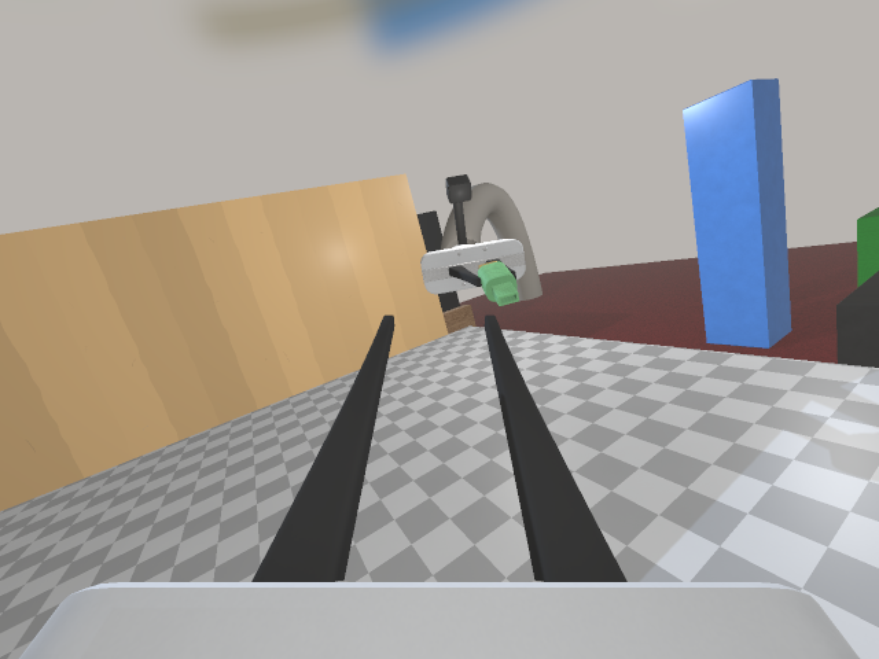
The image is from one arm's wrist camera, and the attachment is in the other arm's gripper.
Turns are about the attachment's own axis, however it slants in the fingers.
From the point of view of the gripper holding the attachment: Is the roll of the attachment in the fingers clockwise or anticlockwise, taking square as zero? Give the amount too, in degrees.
Clockwise, 5°
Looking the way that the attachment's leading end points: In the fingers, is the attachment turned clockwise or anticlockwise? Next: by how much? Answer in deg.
Clockwise, 5°
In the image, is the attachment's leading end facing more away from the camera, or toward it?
Toward
